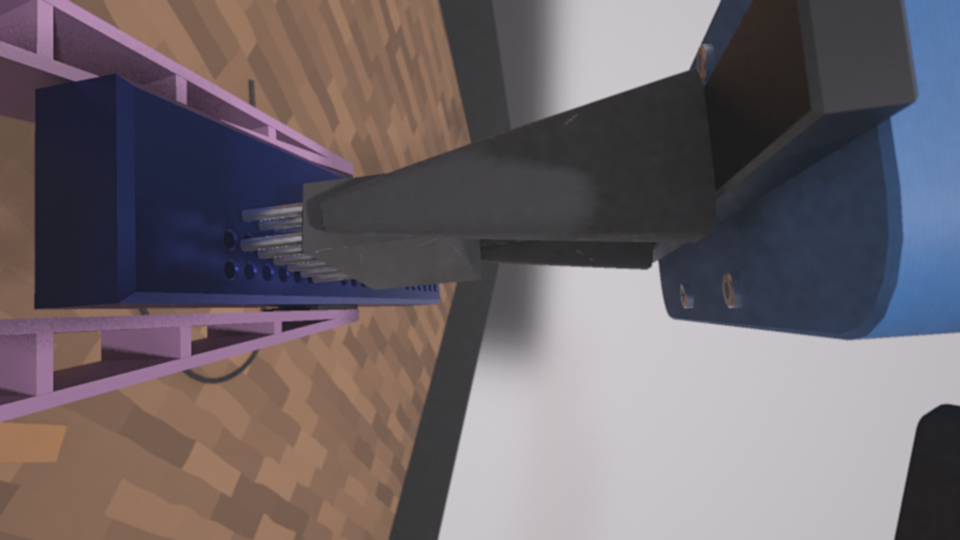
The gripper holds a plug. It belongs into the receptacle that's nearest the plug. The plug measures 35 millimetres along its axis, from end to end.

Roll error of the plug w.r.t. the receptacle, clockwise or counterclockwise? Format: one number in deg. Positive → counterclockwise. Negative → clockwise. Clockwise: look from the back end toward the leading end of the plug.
-9
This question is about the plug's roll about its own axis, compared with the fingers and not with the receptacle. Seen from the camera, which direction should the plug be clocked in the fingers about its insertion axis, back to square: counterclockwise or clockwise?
counterclockwise
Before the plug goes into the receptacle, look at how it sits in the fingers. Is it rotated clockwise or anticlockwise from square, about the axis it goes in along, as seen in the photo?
It's rotated clockwise from square.
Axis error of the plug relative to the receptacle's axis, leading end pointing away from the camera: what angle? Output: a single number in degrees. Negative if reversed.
-5
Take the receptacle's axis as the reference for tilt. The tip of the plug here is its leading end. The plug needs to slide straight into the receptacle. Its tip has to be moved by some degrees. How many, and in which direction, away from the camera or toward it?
5 degrees, away from the camera.
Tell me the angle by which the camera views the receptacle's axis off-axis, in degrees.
56
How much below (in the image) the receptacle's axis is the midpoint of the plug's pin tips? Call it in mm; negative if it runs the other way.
-1.8
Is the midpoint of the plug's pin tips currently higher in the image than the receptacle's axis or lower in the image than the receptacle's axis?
higher
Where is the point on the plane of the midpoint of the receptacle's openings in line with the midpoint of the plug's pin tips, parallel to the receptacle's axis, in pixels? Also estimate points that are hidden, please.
(269, 251)
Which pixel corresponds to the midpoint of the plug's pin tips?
(283, 250)
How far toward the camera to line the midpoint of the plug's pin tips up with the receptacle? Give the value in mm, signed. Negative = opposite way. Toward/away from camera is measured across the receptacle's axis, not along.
-1.5
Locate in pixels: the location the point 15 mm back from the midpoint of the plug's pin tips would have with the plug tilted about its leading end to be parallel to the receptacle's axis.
(356, 243)
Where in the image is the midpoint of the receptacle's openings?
(275, 260)
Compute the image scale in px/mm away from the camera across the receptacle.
3.1
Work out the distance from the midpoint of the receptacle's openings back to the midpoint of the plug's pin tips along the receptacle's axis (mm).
2.9
